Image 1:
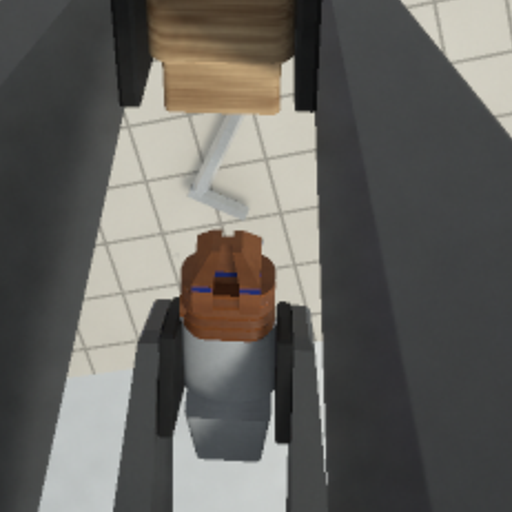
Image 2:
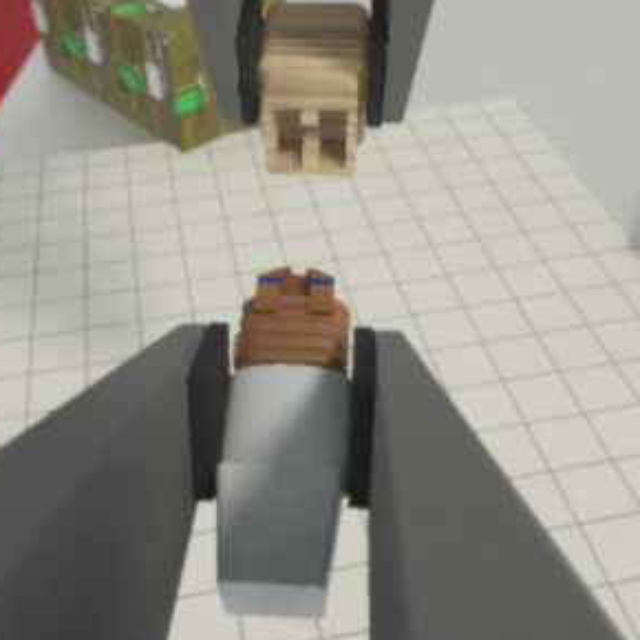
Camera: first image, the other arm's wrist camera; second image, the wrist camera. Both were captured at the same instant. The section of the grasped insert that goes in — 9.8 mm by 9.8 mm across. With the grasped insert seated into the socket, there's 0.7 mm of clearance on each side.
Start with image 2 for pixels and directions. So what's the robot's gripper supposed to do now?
It's lined up and straight, so push it straight in.
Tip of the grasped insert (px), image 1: (227, 240)
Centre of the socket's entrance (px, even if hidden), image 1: (225, 80)
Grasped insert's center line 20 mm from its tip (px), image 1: (228, 335)
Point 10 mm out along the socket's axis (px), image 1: (226, 142)
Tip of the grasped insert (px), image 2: (298, 278)
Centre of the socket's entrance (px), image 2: (310, 140)
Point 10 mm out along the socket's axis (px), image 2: (306, 185)
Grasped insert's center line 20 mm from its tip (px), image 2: (288, 404)
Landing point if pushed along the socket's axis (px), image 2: (310, 141)
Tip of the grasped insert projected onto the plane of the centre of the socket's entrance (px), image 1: (225, 79)
